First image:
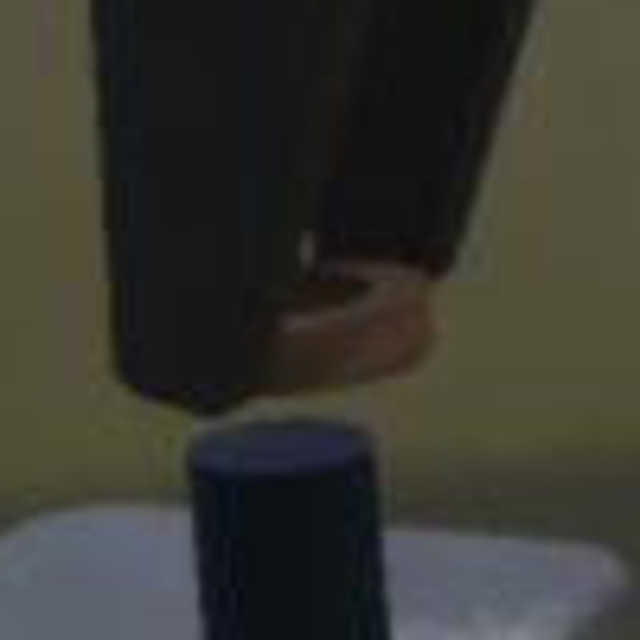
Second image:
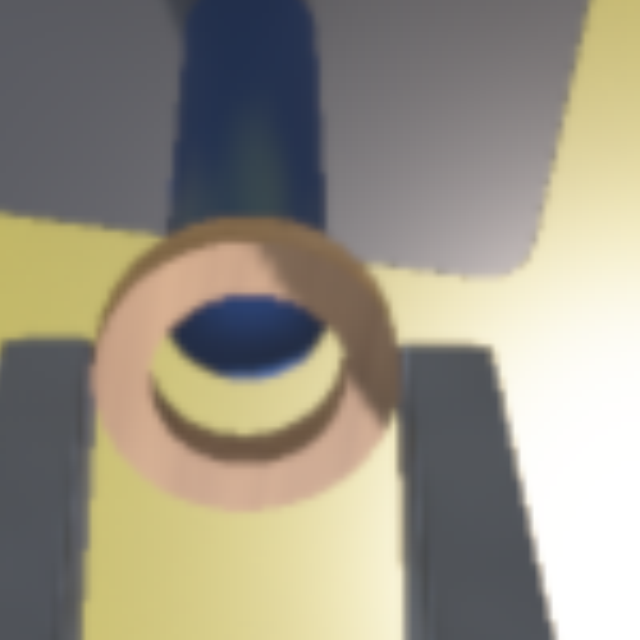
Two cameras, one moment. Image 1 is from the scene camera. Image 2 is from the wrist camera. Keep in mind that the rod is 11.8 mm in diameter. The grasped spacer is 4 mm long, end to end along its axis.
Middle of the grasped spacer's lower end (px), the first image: (275, 361)
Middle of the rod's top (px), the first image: (279, 444)
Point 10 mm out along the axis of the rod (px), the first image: (265, 288)
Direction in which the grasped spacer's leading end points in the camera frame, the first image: [0.10, 0.99, 0.06]
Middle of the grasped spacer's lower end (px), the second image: (245, 351)
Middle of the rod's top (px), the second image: (246, 308)
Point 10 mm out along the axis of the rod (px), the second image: (245, 383)
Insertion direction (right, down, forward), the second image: [0.00, -0.44, 0.90]
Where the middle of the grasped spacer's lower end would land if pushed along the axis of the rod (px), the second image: (246, 311)
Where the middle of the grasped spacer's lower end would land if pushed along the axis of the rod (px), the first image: (283, 445)
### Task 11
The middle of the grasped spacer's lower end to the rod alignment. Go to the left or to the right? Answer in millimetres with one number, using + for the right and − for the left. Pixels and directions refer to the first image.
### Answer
-0.2
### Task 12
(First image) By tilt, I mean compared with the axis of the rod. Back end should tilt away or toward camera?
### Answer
toward
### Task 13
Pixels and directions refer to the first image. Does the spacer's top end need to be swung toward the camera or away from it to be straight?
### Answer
The top end needs to be swung toward the camera.
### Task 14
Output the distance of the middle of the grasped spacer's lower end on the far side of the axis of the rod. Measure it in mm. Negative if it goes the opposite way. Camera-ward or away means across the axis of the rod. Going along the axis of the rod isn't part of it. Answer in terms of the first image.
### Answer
-0.1
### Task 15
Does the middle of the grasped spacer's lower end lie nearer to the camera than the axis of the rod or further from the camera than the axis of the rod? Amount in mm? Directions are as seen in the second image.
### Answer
0.3 mm further
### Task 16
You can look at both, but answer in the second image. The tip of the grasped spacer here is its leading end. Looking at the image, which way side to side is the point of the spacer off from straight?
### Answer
Left
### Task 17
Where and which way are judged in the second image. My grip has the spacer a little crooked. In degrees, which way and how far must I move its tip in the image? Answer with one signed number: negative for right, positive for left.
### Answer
-3°
